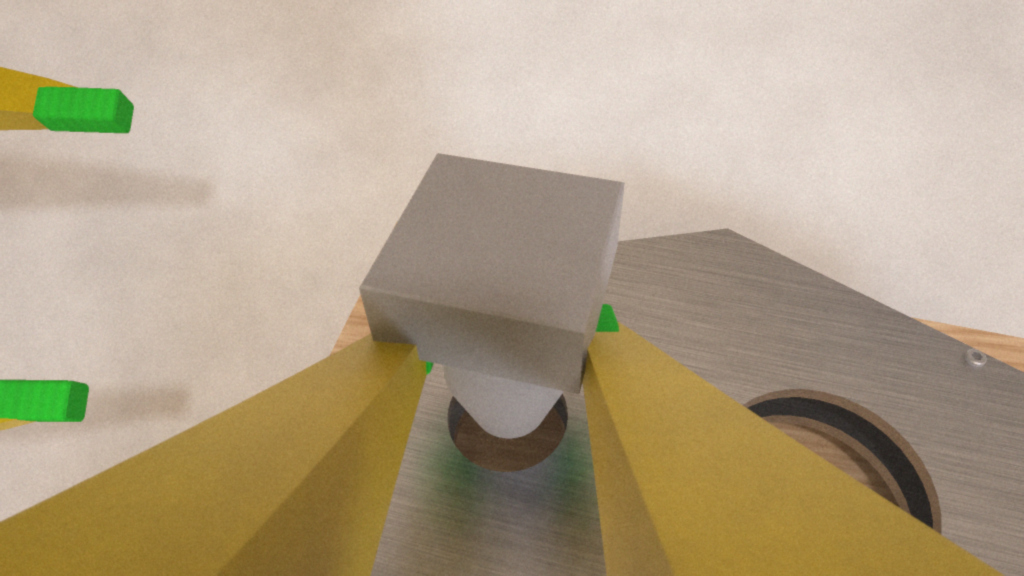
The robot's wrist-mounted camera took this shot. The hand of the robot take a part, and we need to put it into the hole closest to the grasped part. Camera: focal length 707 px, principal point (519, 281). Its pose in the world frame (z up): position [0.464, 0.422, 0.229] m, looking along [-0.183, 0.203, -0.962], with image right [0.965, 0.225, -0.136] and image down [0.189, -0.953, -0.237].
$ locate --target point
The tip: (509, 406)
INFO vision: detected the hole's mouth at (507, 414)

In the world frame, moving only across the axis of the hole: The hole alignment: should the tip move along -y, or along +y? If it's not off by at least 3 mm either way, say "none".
none
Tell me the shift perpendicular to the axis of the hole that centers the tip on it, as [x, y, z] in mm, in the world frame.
[-0.4, -0.8, 0.4]
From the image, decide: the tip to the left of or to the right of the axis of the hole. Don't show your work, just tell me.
Right
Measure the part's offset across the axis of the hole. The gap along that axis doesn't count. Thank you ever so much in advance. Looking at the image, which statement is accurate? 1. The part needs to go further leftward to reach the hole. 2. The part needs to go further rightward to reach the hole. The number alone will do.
1
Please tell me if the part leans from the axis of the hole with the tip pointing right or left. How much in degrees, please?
1 degree left
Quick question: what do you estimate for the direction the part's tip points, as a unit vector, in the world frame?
[0.01, -0.50, -0.87]
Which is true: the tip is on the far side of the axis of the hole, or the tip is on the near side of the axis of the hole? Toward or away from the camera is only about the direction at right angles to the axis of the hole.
Far side
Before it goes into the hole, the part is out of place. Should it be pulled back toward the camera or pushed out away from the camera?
Pulled back
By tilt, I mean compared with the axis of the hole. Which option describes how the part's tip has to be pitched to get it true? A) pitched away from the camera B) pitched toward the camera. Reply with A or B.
A
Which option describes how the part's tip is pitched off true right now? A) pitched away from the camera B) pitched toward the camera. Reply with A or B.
B
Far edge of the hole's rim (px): (502, 362)
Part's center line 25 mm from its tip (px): (506, 342)
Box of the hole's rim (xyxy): [447, 362, 567, 471]
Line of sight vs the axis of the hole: 27 degrees
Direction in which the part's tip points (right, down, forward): [0.02, 0.68, 0.73]
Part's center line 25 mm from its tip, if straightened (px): (504, 352)
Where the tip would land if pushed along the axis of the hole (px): (510, 411)
